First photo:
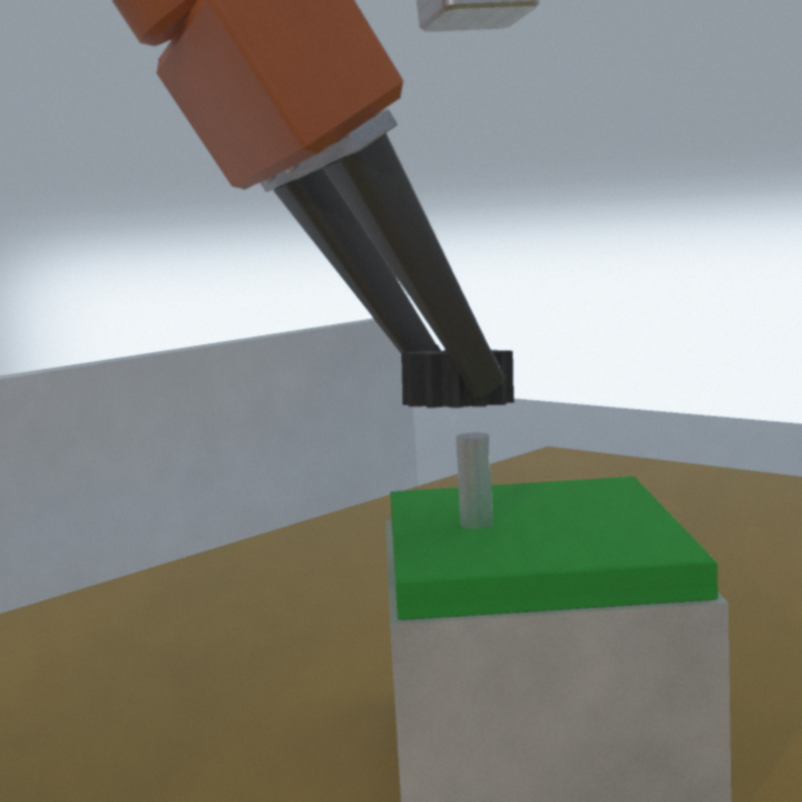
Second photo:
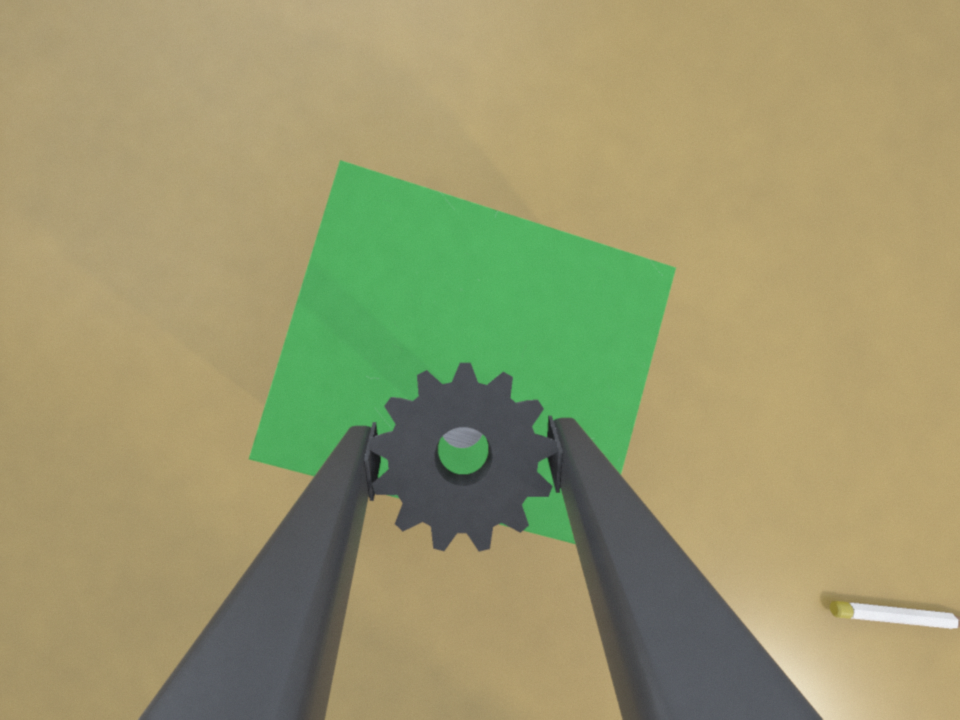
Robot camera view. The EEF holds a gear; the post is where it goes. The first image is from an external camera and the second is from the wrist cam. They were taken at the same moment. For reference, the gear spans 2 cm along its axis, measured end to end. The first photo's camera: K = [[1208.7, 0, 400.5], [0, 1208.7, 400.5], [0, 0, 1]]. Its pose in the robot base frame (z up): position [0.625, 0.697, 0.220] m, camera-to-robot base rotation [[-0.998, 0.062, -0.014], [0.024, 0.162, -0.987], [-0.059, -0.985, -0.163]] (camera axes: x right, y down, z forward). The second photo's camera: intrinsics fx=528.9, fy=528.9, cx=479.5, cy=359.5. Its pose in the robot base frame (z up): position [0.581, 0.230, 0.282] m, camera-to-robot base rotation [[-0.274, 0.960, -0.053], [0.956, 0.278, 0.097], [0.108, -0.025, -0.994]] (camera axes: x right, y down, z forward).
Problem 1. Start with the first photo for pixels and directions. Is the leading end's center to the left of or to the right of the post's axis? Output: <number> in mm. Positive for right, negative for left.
-4.7

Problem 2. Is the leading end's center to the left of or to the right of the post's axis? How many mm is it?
Left, 4.7 mm

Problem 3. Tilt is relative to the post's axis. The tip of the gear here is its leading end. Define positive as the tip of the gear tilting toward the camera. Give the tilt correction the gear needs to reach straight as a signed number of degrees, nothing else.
-5

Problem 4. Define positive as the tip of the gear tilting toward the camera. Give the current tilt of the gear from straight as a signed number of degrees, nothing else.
5

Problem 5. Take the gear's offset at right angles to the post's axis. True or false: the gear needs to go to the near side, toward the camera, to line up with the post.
False

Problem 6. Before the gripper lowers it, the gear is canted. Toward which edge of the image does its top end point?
Right
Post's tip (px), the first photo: (472, 435)
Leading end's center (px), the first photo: (458, 403)
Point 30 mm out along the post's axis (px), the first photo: (468, 357)
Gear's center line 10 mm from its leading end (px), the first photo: (457, 377)
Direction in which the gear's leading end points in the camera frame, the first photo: [0.03, 1.00, 0.08]
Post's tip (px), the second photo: (462, 426)
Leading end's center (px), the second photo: (463, 448)
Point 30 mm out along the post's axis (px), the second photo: (472, 439)
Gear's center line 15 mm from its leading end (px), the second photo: (463, 454)
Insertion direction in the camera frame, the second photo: [-0.11, 0.02, 0.99]
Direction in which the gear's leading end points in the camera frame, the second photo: [-0.03, 0.08, 1.00]
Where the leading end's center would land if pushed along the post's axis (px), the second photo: (459, 442)
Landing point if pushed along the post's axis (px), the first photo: (460, 436)
